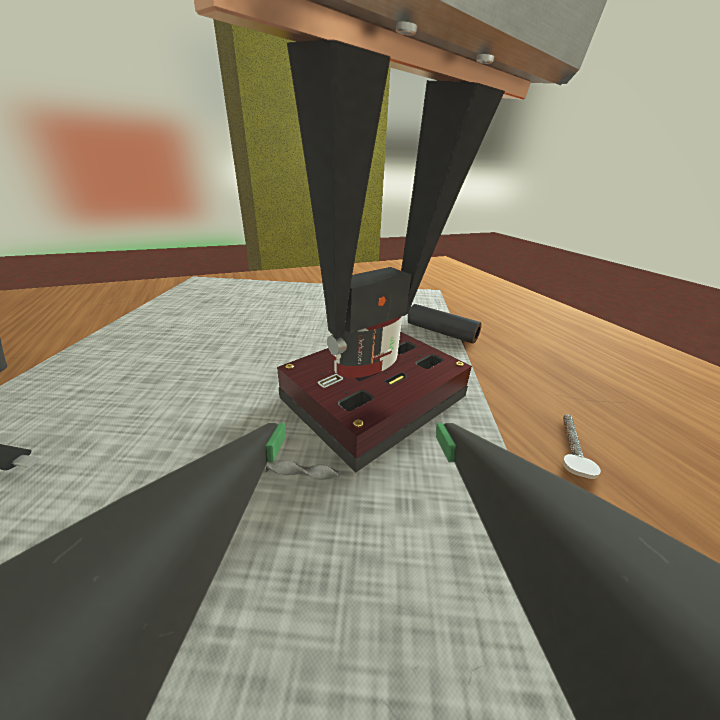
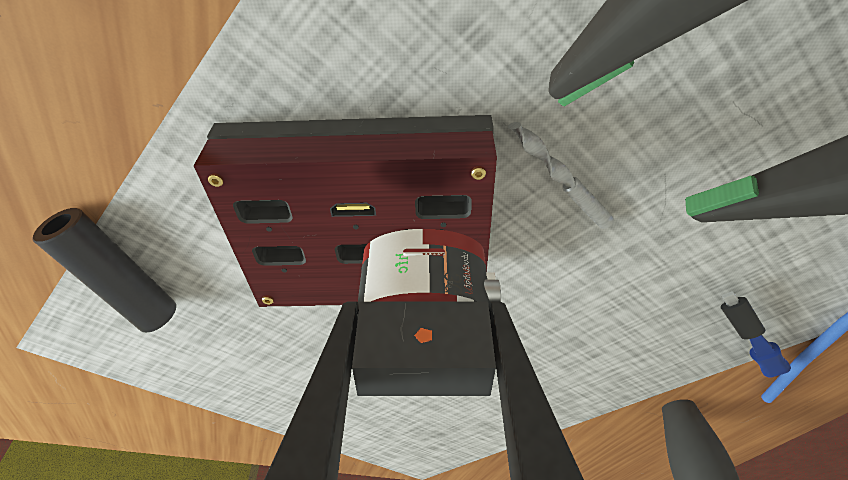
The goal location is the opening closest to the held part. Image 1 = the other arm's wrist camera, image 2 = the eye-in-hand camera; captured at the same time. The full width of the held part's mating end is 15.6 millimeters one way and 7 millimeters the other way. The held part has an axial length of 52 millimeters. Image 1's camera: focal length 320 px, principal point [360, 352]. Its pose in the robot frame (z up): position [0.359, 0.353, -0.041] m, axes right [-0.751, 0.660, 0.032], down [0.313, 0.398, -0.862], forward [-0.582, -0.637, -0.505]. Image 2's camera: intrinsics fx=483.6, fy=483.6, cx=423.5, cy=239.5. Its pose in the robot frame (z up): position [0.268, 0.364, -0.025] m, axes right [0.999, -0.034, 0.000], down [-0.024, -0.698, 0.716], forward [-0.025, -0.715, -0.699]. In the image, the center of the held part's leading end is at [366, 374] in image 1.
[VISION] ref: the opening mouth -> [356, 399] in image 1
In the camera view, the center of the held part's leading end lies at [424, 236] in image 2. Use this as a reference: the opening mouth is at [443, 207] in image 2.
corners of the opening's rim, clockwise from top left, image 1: [337, 402], [362, 389], [373, 397], [348, 411]
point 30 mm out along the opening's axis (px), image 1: [357, 350]
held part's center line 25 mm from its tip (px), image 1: [369, 331]
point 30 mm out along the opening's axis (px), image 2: [446, 274]
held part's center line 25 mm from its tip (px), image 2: [424, 296]
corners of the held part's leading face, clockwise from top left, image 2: [402, 229], [445, 229], [445, 243], [402, 243]
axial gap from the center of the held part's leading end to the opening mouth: 13 mm
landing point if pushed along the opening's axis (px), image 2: [424, 208]
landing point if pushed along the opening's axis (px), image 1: [365, 394]

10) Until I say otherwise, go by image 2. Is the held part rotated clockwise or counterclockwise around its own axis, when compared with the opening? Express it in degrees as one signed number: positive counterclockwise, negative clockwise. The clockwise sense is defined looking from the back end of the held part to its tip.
-2

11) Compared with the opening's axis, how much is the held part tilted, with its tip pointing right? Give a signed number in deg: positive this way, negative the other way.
0

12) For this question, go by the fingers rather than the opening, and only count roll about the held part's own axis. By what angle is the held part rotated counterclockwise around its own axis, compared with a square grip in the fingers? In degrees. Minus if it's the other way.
0

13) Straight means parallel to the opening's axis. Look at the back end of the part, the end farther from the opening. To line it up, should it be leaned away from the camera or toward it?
Away

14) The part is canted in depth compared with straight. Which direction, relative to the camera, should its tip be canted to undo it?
Toward the camera
